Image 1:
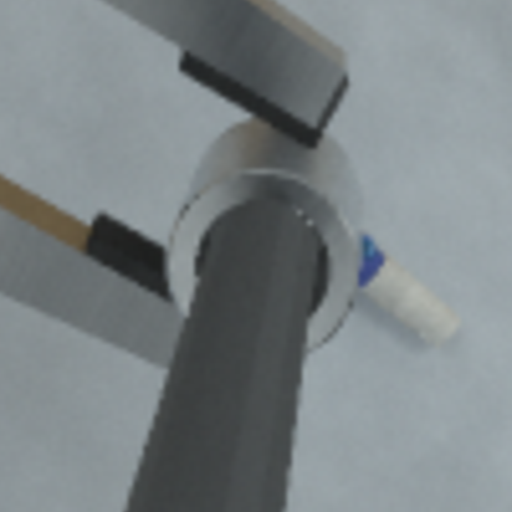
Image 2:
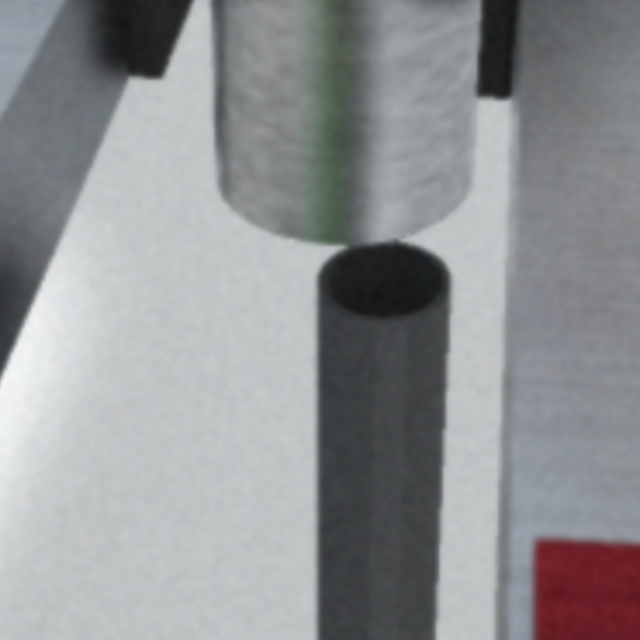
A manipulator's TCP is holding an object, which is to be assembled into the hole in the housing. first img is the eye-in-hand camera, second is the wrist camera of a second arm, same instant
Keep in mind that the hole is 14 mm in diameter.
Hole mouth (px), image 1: (262,269)
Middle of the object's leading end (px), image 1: (263,253)
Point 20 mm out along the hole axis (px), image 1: (252,315)
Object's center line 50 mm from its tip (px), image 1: (233,388)
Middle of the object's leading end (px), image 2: (384,279)
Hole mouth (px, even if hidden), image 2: (346,173)
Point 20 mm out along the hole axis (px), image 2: (343,377)
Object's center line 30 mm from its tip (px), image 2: (377,562)
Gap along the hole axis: 9 mm
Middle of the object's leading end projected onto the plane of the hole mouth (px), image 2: (386,184)
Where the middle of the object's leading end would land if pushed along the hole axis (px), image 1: (267,234)
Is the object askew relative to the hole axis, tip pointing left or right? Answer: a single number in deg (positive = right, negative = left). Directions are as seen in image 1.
0
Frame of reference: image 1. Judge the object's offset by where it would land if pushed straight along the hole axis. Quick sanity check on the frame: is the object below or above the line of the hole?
Above
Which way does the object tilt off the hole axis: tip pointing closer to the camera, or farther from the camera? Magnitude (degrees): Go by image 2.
0°
